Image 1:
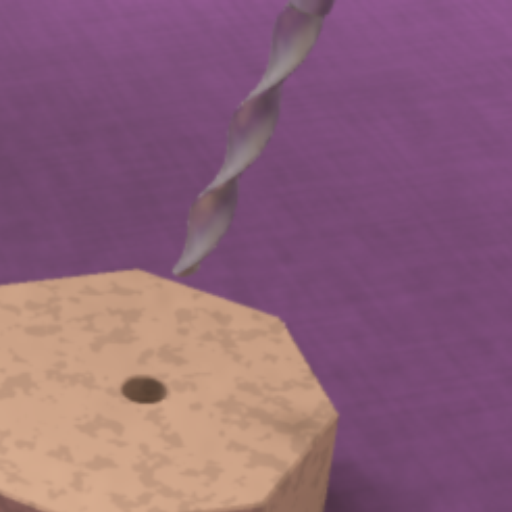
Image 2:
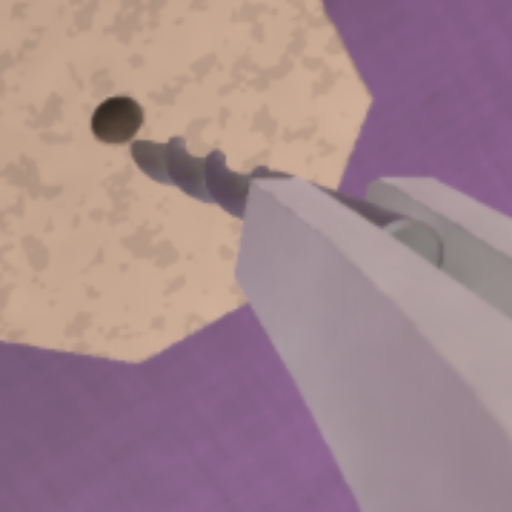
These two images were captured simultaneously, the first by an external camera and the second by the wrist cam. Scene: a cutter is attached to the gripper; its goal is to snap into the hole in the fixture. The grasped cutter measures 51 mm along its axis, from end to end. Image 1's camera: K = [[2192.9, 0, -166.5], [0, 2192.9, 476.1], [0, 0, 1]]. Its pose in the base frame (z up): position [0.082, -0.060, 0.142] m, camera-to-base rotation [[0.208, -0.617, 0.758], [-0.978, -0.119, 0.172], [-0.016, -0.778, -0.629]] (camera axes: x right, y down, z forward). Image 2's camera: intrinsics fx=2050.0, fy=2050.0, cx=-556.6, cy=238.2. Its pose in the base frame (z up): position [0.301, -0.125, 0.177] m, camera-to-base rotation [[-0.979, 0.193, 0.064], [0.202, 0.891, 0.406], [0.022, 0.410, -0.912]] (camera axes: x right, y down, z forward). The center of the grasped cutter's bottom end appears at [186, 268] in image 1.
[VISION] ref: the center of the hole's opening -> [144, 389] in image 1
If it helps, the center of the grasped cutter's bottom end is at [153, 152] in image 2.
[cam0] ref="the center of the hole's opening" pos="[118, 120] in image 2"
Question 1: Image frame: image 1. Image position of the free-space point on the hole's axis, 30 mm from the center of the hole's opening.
[169, 114]
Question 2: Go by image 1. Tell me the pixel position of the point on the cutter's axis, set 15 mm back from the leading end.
[248, 134]
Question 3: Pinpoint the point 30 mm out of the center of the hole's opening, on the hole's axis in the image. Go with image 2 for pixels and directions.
[252, 270]
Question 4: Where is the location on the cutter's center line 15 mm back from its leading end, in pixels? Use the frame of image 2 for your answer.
[210, 175]
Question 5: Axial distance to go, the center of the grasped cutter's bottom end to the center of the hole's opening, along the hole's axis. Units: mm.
13.3 mm
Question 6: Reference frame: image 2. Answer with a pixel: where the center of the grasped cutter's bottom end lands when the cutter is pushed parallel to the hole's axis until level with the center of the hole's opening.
[100, 93]
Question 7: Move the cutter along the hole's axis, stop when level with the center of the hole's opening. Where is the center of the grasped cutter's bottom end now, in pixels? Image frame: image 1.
[174, 384]
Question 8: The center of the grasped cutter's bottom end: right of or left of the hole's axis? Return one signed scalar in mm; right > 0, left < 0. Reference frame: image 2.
-1.8
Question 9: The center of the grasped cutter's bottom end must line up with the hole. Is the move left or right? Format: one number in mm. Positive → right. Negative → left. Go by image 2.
1.8
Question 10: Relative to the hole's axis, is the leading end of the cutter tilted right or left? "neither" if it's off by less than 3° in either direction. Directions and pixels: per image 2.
right
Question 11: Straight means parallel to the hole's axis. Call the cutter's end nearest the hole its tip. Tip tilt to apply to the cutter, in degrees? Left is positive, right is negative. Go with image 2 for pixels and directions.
+5°
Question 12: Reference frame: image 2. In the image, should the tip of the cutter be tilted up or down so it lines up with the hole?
up
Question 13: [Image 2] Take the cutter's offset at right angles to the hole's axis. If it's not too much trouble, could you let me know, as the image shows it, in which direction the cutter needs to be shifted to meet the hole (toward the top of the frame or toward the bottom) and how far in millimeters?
Toward the bottom of the frame, 2.4 mm
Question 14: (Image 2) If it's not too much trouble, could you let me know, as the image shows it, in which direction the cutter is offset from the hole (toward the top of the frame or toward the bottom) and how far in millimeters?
Toward the top of the frame, 2.4 mm
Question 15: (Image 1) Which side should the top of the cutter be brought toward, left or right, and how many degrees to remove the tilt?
Left, 16°
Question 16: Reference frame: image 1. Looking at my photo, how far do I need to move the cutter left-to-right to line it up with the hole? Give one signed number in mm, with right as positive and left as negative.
-2.8 mm
